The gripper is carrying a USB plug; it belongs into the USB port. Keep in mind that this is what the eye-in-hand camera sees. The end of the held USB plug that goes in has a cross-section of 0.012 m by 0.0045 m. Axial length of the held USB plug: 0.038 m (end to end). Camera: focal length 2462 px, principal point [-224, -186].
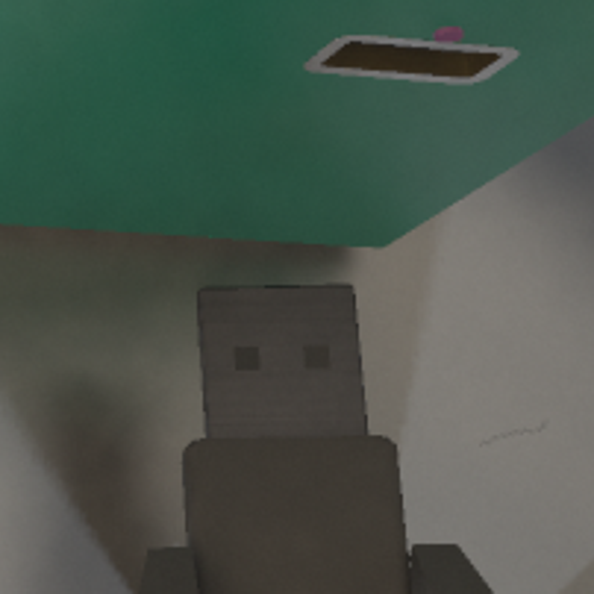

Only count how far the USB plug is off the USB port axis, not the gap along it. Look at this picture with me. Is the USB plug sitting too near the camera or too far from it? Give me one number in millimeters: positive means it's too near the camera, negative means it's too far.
-22 mm
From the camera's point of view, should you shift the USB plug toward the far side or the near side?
The near side
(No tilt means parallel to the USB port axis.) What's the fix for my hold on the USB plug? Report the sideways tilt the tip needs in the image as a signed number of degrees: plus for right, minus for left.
-2°
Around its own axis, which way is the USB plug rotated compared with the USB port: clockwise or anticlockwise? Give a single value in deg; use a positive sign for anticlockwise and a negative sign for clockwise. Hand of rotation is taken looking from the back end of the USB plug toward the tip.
+23
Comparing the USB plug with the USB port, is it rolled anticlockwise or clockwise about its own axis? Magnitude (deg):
Anticlockwise, 23 deg
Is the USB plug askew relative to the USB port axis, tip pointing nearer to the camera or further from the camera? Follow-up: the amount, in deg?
Nearer, 1 deg
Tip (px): [274, 292]
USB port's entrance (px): [411, 59]
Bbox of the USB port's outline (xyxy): [317, 40, 505, 78]
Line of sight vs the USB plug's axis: 75 deg
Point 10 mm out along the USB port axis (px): [432, 193]
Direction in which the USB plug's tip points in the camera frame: [0.01, -0.90, 0.44]
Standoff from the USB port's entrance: 10 mm
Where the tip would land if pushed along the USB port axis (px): [259, 175]
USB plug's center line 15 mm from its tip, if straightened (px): [297, 485]
